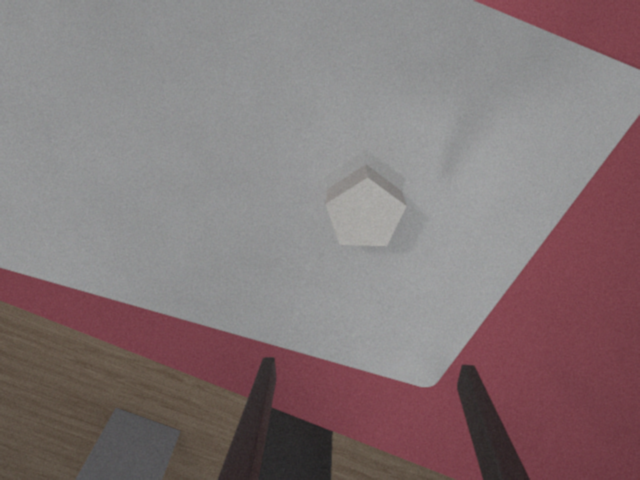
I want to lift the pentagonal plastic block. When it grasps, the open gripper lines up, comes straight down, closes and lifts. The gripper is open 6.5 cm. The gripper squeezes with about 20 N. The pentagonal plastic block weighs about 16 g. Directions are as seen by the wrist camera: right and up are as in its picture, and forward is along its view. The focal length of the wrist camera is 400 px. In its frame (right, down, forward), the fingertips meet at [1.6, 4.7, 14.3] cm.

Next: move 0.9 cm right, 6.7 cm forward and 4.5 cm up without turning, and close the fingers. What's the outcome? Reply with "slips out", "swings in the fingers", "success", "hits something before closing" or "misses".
success

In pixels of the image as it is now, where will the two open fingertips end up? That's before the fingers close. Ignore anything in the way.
[306, 241] and [431, 244]

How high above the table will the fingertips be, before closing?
1.5 cm
